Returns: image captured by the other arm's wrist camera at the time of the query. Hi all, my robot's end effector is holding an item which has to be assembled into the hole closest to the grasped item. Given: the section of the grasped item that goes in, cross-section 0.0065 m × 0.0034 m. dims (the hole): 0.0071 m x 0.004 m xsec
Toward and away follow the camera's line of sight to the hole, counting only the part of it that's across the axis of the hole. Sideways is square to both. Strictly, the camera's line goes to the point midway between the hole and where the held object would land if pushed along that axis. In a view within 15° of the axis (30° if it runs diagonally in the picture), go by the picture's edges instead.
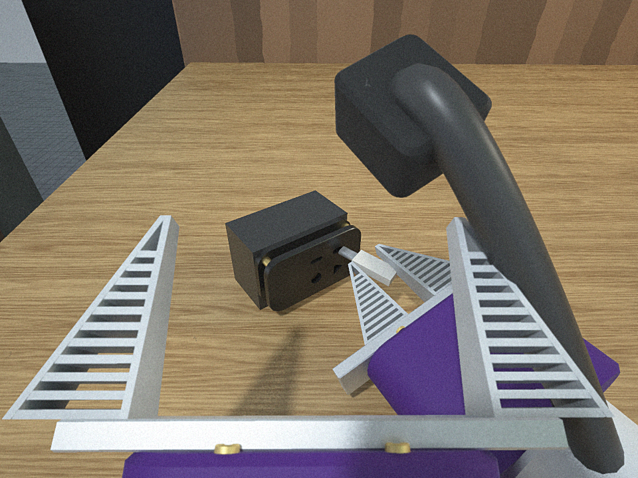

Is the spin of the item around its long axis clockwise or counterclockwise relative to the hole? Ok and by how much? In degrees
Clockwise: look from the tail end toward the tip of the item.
Can't tell exactly from this view: probably between 24° clockwise and 13° counterclockwise. A closer look or another angle would help.
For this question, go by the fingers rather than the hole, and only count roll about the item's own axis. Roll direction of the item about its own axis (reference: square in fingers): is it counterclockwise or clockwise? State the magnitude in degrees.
Hard to tell from this view: probably between 46° clockwise and 9° clockwise. I'd look again from closer, or from another side.
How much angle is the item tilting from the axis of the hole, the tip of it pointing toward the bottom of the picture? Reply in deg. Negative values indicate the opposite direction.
11
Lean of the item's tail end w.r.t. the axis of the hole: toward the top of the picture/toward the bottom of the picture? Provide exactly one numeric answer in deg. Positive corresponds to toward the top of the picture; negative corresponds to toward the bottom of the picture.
11
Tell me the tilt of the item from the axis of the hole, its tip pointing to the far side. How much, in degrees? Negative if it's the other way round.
-17
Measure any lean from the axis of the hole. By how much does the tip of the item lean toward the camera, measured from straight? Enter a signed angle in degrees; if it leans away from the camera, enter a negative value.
17°
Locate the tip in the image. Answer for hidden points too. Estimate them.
(341, 250)
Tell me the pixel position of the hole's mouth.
(337, 250)
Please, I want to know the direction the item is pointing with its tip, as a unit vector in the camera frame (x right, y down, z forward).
[-0.82, -0.43, 0.38]
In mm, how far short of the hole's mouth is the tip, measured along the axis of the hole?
2 mm
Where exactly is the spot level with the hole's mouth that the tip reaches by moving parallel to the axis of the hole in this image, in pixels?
(338, 248)
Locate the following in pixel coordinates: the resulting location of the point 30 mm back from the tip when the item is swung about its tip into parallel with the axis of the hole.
(375, 278)
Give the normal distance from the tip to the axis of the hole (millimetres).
2 mm
